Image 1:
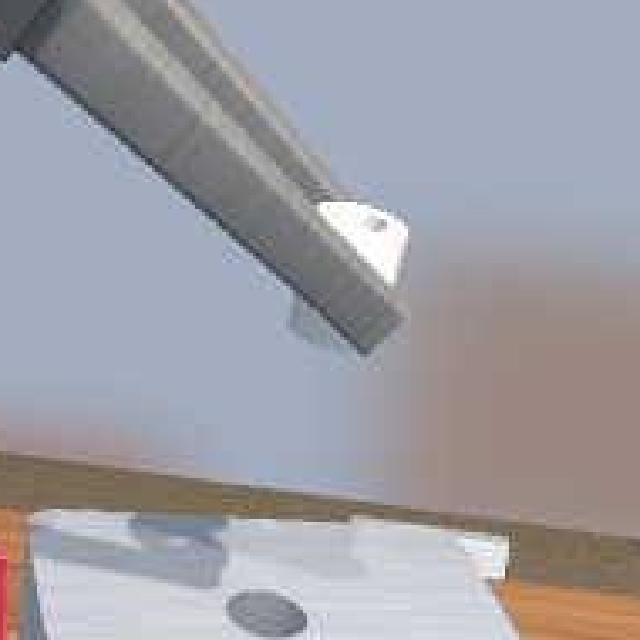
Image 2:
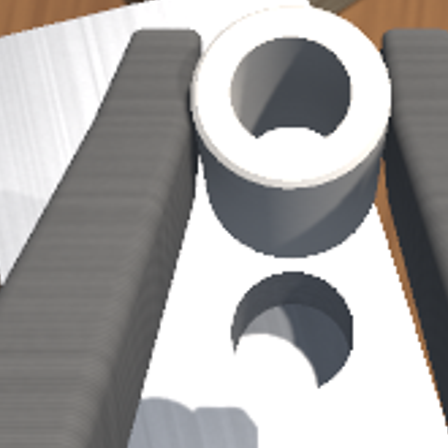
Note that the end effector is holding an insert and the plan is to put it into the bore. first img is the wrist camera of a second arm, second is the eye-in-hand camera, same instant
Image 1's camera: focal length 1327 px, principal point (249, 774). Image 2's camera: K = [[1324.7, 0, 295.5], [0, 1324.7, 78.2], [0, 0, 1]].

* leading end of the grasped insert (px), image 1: (333, 332)
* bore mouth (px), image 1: (266, 614)
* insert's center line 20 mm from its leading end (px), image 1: (358, 227)
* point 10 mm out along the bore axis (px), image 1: (275, 576)
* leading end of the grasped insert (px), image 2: (291, 175)
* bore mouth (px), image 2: (292, 331)
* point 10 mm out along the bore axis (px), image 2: (292, 313)
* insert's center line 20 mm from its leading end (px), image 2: (290, 97)
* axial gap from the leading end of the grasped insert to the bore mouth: 66.0 mm
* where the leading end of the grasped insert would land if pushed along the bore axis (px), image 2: (292, 331)
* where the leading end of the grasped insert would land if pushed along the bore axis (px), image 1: (266, 614)
